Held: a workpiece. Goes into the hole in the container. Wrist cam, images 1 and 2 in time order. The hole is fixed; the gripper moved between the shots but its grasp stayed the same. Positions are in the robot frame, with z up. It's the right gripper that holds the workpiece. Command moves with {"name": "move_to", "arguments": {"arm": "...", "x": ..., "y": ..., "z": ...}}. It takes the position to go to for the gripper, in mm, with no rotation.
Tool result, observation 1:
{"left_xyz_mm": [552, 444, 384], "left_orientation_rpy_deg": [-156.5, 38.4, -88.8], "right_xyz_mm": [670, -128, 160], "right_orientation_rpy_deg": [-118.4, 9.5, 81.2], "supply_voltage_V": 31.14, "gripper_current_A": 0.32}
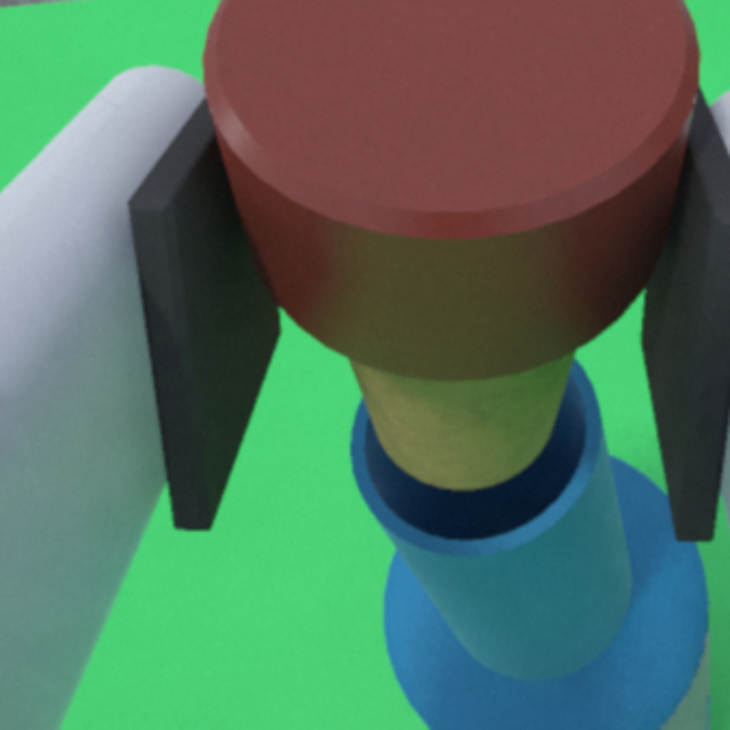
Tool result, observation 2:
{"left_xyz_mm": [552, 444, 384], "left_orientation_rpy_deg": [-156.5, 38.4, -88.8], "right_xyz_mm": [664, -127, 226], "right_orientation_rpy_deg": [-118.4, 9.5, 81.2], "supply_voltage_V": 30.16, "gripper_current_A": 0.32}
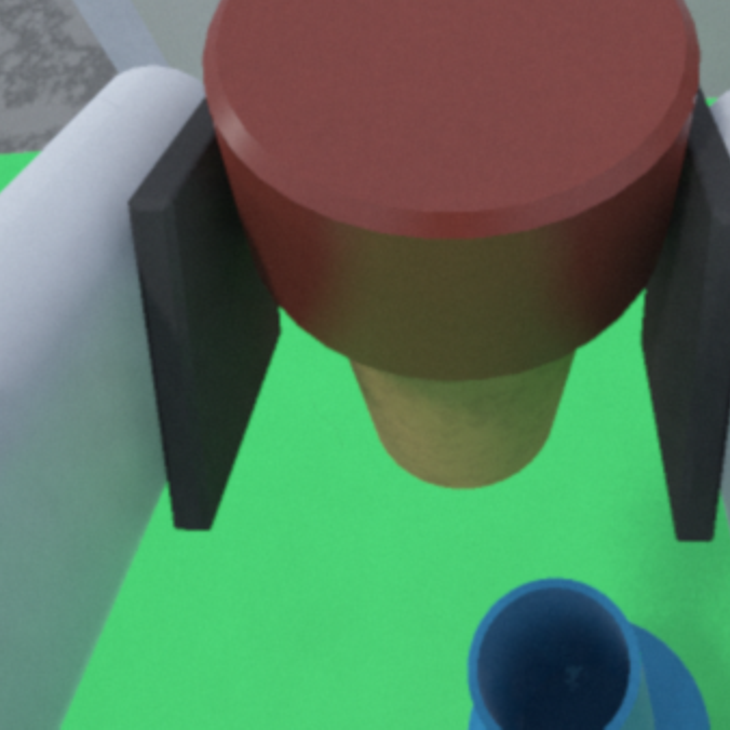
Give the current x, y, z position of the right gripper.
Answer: [664, -127, 226]
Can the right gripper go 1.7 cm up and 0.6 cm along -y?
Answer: {"name": "move_to", "arguments": {"arm": "right", "x": 664, "y": -133, "z": 243}}
